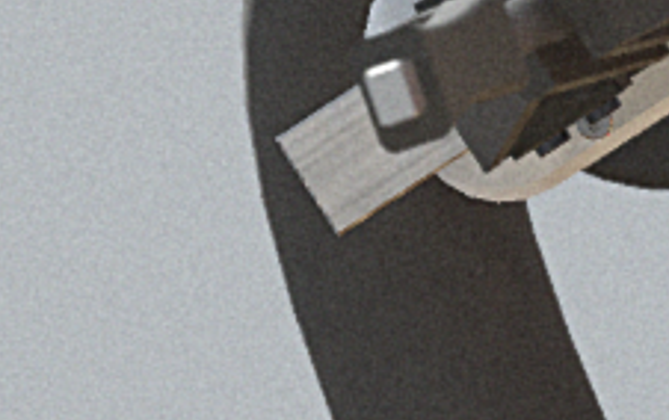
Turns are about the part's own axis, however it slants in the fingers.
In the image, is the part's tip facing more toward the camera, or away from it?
Toward

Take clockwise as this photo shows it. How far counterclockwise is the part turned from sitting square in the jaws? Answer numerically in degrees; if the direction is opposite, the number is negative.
-14

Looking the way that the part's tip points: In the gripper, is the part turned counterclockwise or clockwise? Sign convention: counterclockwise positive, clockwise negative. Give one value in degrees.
14

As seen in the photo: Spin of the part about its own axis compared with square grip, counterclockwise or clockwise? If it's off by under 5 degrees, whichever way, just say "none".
Clockwise

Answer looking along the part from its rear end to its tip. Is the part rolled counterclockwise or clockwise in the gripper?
Counterclockwise
